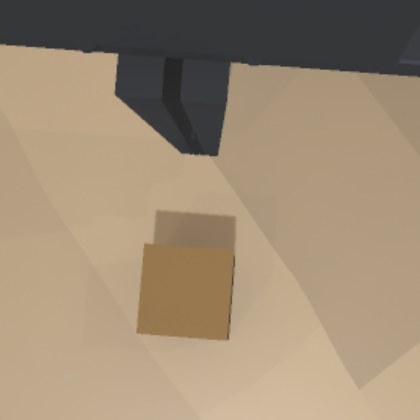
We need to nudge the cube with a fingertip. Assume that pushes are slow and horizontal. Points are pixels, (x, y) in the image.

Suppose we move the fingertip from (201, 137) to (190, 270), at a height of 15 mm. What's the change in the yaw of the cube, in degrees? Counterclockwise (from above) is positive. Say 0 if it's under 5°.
0
